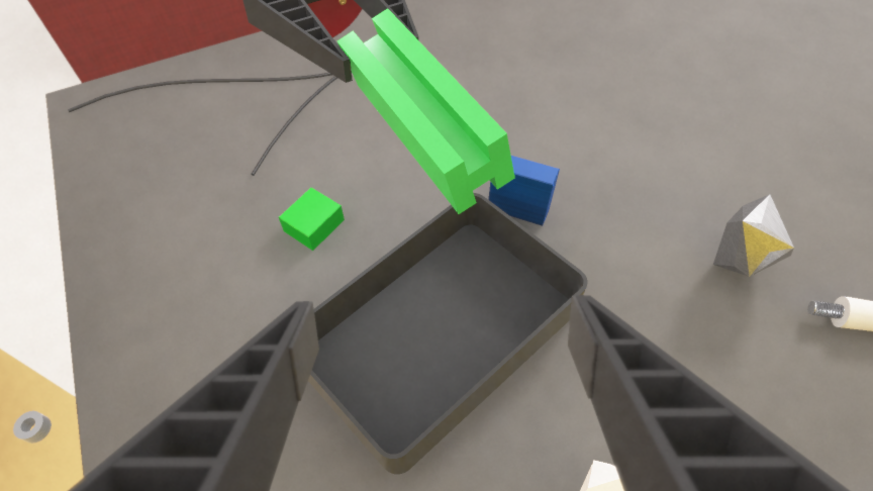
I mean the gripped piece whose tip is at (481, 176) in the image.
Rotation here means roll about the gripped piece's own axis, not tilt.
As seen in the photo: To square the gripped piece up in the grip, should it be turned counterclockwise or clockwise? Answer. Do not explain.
Clockwise

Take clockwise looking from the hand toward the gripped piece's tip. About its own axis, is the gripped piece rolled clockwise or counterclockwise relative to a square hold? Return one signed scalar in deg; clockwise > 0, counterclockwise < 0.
17

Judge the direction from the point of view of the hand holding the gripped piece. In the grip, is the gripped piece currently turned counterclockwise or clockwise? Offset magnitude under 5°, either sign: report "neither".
Clockwise
